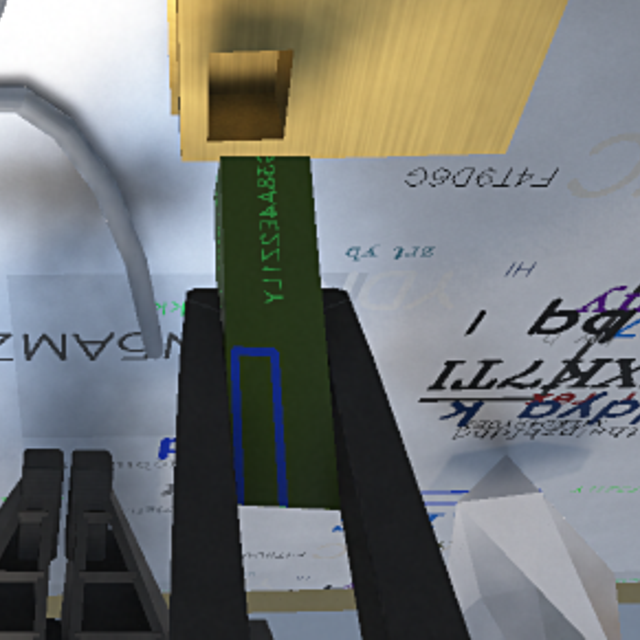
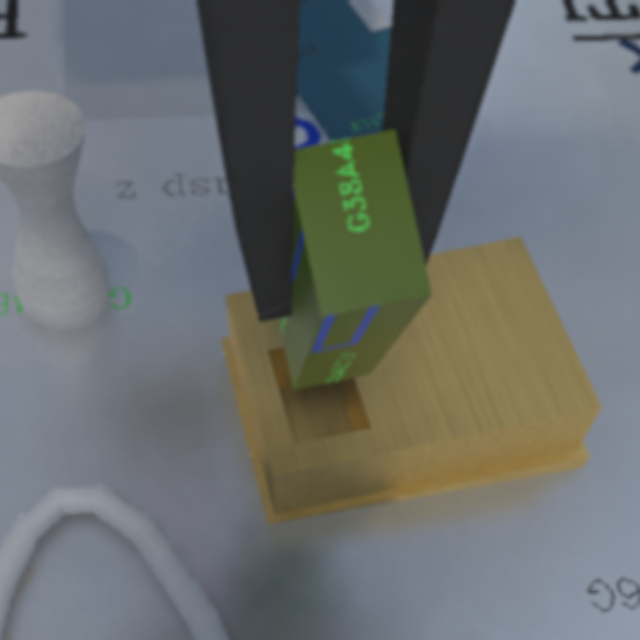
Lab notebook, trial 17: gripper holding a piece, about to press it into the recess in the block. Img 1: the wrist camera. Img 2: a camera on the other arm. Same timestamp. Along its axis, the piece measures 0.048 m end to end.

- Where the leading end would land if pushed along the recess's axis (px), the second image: (316, 388)
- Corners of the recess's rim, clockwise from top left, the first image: (208, 53), (294, 49), (283, 139), (207, 141)
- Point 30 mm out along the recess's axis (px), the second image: (323, 286)
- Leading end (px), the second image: (319, 323)
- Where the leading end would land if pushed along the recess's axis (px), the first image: (245, 98)
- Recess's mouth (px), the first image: (248, 98)
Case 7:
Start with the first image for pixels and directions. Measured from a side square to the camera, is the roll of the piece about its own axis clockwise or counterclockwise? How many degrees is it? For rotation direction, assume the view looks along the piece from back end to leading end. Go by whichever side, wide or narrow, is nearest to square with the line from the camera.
7° clockwise
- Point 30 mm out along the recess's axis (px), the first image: (267, 223)
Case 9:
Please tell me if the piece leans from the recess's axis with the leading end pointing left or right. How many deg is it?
5° right
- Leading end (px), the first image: (257, 177)
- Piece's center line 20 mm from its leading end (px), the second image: (332, 290)
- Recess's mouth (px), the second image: (317, 388)
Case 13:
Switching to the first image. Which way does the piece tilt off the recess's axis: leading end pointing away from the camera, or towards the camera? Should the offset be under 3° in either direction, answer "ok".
Towards
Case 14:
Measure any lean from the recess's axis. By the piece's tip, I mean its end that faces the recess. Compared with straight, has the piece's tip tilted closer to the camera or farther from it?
Closer to the camera.
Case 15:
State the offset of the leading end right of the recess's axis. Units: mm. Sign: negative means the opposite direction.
0
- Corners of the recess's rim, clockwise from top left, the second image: (267, 350), (340, 335), (371, 428), (293, 444)
